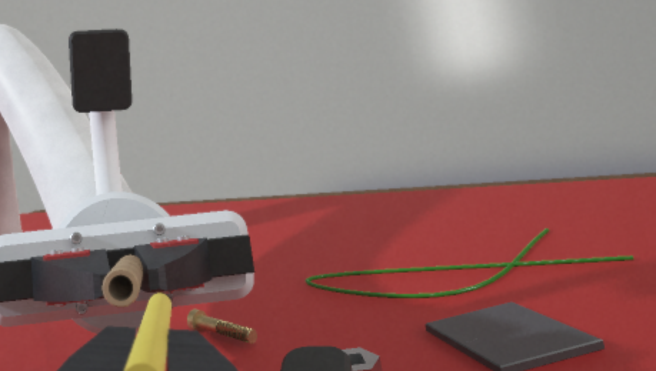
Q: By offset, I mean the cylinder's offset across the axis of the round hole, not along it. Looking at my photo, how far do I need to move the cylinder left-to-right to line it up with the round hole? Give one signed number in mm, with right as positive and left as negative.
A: -10 mm

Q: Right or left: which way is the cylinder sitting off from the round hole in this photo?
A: right

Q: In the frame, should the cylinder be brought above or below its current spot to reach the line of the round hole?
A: Above

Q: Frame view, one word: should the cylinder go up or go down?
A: up

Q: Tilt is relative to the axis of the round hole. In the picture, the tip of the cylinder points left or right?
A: right
